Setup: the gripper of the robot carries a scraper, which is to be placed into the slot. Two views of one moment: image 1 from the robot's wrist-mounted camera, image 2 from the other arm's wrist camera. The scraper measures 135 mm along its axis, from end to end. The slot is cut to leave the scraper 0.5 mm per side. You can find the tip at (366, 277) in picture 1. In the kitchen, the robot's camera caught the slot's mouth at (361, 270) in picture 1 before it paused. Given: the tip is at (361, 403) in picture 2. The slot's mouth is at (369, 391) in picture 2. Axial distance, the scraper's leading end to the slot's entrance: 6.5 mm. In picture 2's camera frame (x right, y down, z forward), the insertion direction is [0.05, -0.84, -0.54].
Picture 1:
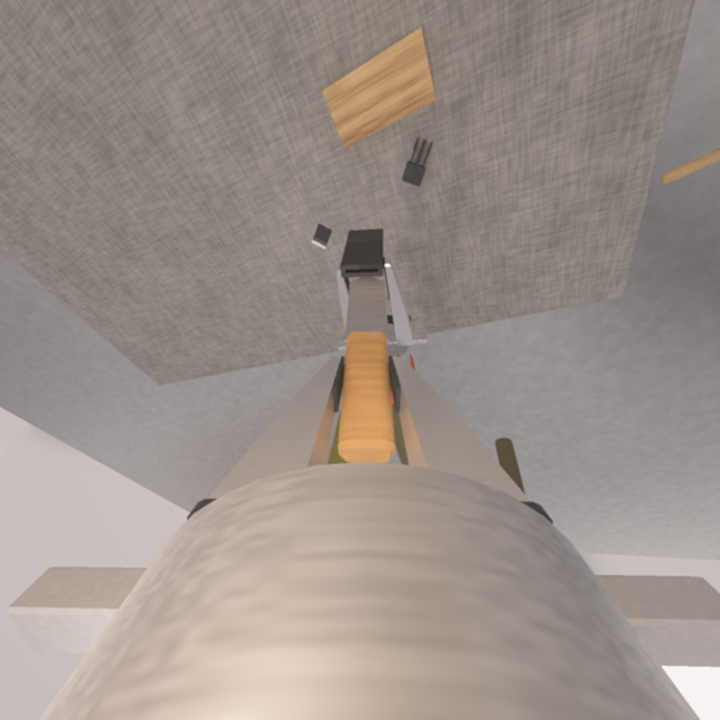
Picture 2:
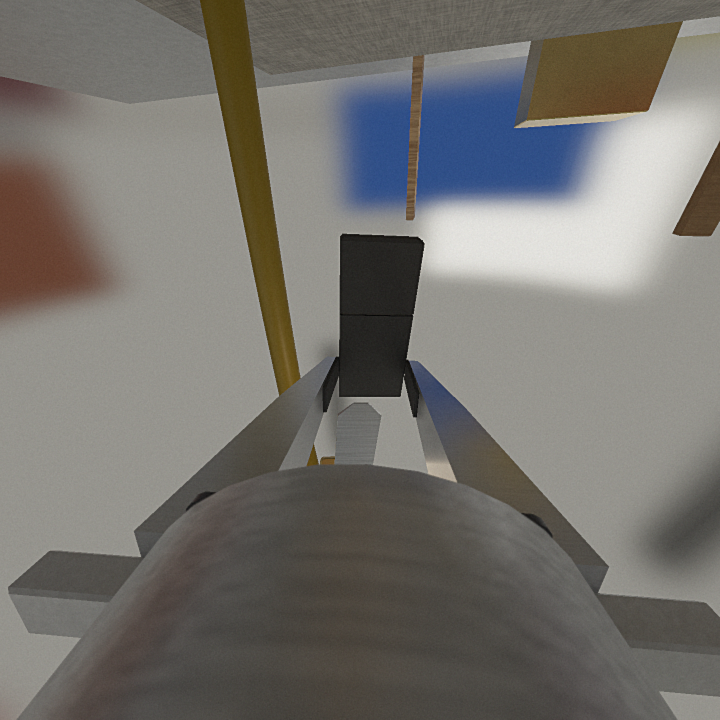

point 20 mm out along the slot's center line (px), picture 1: (359, 284)
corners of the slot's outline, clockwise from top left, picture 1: (344, 269), (378, 268), (378, 272), (345, 273)
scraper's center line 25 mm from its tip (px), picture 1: (366, 295)
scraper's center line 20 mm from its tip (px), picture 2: (357, 431)
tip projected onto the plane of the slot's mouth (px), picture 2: (361, 393)
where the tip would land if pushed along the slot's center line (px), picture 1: (367, 272)
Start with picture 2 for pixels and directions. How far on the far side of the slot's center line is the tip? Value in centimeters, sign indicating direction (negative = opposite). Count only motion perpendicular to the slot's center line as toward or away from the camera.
-0.2
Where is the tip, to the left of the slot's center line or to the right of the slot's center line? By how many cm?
0.4 cm left
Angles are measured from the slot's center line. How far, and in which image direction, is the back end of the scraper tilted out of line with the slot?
2° to the left
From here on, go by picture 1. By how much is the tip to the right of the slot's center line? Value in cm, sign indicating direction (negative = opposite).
0.4
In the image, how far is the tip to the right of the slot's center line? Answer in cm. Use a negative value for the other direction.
0.4
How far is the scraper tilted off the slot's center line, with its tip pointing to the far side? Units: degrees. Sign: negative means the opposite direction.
0
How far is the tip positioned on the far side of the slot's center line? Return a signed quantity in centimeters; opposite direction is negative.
0.1
